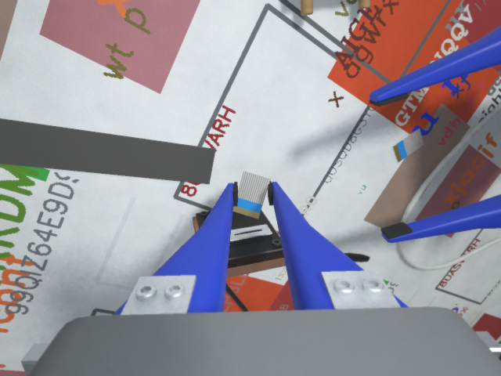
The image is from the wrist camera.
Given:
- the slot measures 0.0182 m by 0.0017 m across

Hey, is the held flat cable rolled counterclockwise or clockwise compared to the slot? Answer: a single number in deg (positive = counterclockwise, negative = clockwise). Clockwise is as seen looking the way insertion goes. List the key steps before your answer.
Across its leading end, its midline runs from [232, 210] to [258, 218]
Matched to the slot, that would run from [232, 213] to [257, 216]
So it's rolled about 24° clockwise
Answer: -24

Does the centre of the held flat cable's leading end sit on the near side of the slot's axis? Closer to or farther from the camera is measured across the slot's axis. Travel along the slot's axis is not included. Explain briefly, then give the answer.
Leading end at [245, 214], slot at [248, 232]
Gap along the axis ≈ 8.4 mm
Pushed straight in, it lands at [245, 226]
Its miss has a component of 6.1 px to the far side
Scale that way ≈ 0.83 px/mm
Offset = 6.1 / 0.83 = 7.3 mm
Answer: no

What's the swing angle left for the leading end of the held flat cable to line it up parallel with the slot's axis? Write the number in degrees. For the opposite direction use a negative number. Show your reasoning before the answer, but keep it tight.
Leading end at [245, 214]
20 mm back along its center line: [253, 186]
If it were straight, that would be at [244, 186]
The difference has a component of 9.0 px right
At about 1.61 px/mm, that's 9.0 / 1.61 = 5.6 mm
Its rear end leans asin(5.6 / 20) = 16° that way, so its leading end points left
Answer: -16

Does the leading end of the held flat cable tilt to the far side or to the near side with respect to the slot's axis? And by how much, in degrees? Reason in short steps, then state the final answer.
If it were straight, the held flat cable would be seen about 61° from end-on
It's seen about 67° from end-on
Its rear end leans 67 - 61 = 6° to the far side, so its leading end points to the near side
Answer: near side, 6 degrees

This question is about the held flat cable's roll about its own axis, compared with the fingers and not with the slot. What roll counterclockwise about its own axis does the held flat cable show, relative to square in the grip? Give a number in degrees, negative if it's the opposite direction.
-7
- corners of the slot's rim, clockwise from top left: [234, 233], [261, 229], [262, 230], [234, 235]
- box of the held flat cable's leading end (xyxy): [232, 210, 258, 219]
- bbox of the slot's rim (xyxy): [234, 229, 262, 235]
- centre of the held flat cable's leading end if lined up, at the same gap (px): [248, 220]
